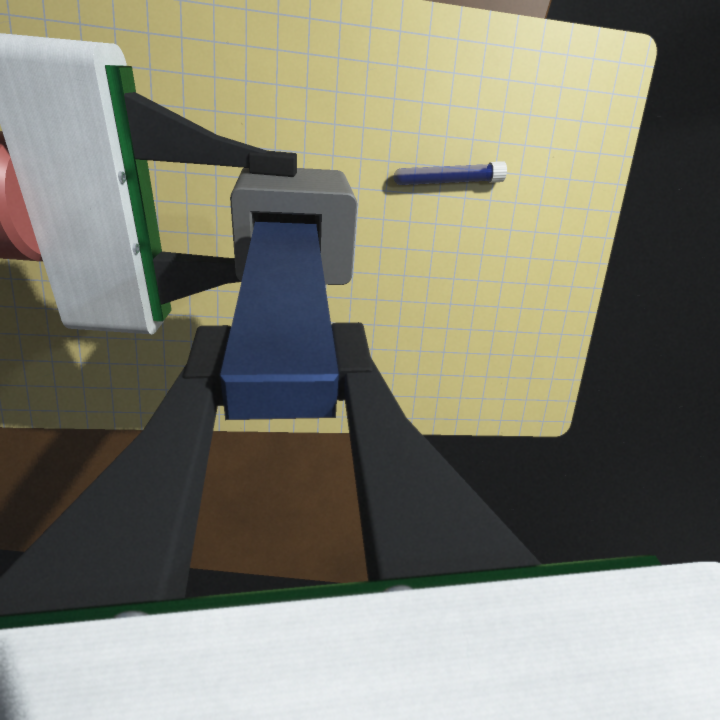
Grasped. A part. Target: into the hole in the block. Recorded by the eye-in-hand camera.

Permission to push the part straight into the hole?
Yes. It's lined up and straight, so push it straight in.
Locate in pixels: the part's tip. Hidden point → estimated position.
(286, 236)
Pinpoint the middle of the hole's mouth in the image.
(286, 233)
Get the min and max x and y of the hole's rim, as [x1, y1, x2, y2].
[251, 213, 319, 251]
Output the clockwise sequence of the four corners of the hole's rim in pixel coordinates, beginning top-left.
(251, 213), (319, 216), (318, 251), (253, 249)
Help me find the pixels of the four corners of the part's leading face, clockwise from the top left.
(258, 223), (313, 225), (312, 249), (259, 247)
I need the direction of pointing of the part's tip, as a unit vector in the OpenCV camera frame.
[-0.12, -0.55, 0.83]
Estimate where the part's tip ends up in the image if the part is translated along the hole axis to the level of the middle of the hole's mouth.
(286, 233)
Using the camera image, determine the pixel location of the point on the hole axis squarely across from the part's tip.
(286, 236)
